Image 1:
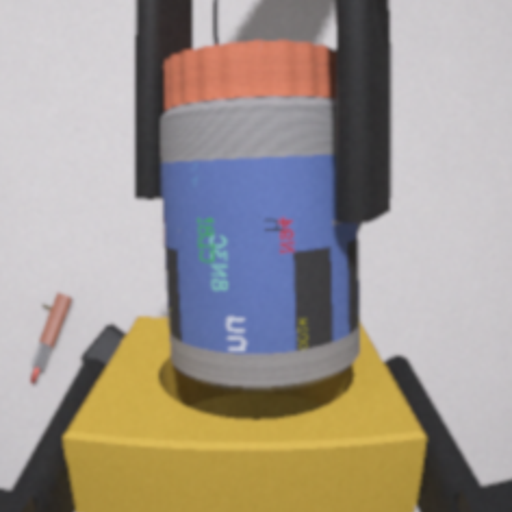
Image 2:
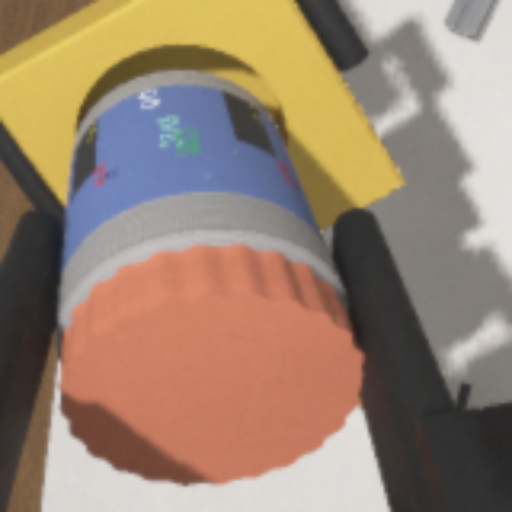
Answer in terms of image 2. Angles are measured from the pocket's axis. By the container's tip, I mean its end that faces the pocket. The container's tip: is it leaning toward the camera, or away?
toward
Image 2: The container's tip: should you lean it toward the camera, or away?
away
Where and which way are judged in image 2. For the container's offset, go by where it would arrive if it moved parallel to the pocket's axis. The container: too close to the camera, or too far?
Too far
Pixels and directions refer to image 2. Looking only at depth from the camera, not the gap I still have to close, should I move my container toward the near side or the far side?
Toward the near side.
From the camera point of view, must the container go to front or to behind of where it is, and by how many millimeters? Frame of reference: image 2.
To front, 3.2 mm
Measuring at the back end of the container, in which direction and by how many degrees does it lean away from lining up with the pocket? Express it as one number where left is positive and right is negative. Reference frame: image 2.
-4°
